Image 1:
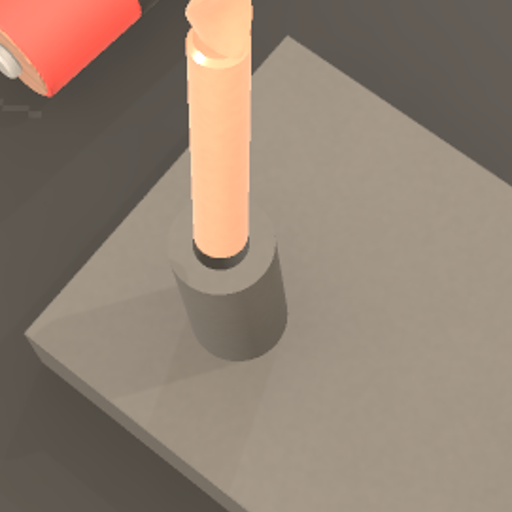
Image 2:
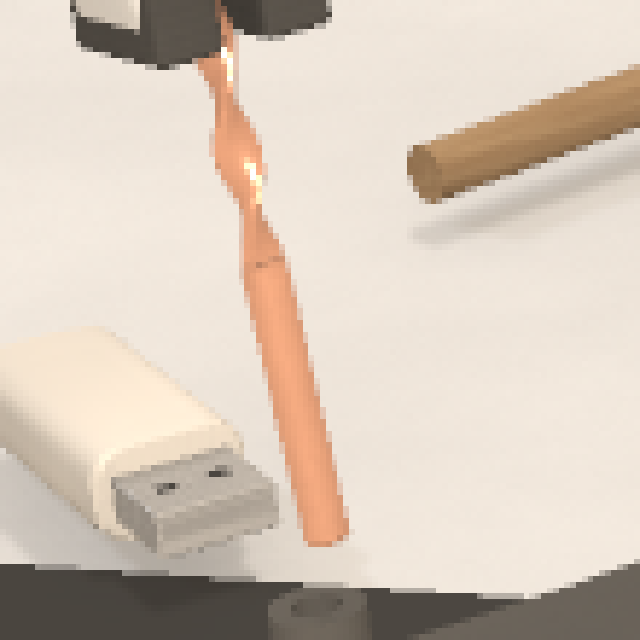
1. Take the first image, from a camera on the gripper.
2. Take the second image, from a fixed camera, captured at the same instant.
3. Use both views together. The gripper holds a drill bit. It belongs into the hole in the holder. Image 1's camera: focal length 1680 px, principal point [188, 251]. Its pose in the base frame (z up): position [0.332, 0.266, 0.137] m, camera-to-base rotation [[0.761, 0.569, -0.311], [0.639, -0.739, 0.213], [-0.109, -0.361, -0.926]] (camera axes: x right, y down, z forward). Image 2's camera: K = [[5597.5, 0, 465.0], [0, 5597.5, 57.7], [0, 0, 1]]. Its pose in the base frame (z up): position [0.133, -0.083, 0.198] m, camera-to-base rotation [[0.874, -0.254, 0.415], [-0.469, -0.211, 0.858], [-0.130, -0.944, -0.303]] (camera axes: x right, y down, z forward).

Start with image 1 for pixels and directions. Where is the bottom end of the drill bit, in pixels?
[220, 236]
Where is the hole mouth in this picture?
[221, 243]
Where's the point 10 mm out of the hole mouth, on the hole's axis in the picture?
[207, 189]
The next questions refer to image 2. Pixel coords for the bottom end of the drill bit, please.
[328, 541]
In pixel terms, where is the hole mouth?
[316, 605]
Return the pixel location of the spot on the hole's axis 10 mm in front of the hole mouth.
[298, 489]
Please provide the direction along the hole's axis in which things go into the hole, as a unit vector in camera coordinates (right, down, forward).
[0.13, 0.94, 0.30]
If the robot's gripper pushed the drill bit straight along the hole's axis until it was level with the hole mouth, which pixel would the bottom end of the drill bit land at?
[337, 603]
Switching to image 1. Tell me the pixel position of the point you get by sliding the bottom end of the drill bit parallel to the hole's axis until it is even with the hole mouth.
[227, 264]
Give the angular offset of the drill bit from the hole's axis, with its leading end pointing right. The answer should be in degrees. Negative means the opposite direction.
-6
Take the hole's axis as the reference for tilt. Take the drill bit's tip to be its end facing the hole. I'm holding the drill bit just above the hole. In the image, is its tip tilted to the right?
No
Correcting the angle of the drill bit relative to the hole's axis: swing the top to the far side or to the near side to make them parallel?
Near side
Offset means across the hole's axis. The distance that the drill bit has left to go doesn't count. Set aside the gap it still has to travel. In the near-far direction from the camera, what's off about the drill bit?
It's too near the camera.
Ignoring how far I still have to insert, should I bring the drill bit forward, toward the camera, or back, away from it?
I should bring it back.
